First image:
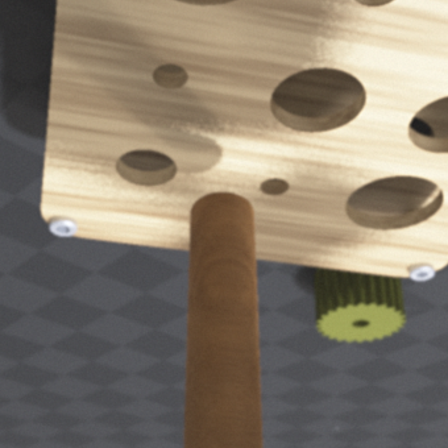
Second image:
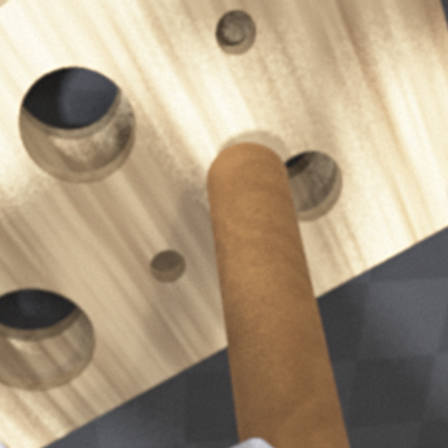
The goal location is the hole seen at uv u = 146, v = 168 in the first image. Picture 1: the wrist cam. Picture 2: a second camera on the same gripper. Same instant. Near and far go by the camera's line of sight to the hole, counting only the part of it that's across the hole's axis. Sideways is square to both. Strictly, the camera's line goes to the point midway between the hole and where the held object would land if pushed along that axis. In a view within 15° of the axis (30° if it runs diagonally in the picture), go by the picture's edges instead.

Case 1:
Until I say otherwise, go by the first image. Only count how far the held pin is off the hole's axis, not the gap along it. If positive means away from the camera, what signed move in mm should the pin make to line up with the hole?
+6 mm

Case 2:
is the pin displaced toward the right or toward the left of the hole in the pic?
toward the right

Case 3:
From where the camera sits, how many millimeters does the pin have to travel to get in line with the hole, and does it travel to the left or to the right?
16 mm, to the left

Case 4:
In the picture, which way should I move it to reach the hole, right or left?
left

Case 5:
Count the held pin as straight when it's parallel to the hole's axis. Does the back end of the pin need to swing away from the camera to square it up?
Yes
